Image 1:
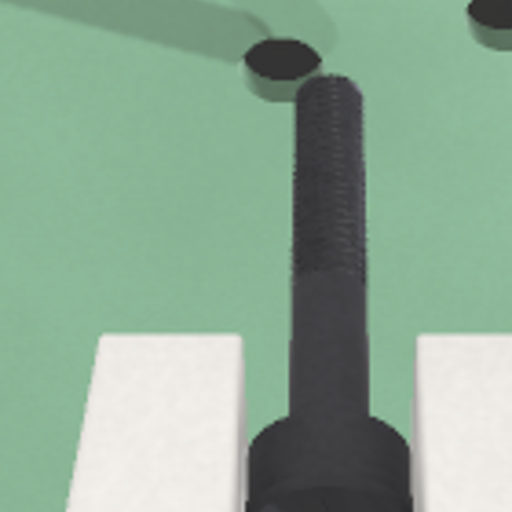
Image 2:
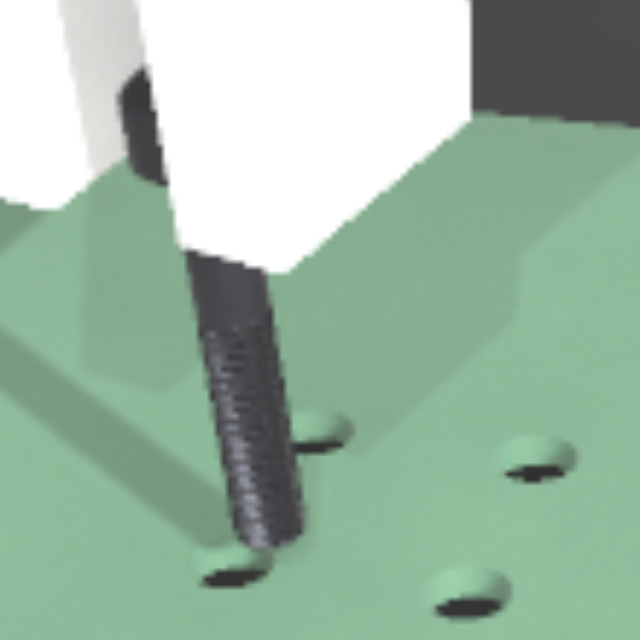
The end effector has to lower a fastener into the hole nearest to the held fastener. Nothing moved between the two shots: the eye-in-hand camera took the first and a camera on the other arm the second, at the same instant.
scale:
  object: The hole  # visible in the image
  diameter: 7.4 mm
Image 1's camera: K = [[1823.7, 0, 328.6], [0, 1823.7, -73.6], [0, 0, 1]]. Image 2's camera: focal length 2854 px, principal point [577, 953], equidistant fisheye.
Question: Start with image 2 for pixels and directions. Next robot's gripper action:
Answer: Swing the fastener's back end 3° to the right and 3° away from the viewer, pivoting on its tip. Move the fastener 3.5 mm to the left and 2.2 mm away from the viewer. Then guide it straight in.

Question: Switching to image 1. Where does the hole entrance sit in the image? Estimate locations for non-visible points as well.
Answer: [281, 70]

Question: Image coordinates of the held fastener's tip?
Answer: [329, 97]

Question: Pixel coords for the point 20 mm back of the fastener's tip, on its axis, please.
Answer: [329, 281]

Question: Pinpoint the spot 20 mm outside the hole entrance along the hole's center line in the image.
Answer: [276, 234]

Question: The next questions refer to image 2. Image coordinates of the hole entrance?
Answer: [231, 562]

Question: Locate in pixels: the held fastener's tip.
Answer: [271, 529]

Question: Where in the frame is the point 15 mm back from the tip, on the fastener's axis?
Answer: [244, 377]

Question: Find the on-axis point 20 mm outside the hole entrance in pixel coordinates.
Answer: [205, 353]

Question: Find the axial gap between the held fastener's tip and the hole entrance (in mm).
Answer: 4.3

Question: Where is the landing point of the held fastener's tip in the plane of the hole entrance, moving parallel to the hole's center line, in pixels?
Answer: [276, 572]

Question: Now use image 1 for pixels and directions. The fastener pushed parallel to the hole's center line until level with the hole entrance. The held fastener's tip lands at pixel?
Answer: [329, 65]
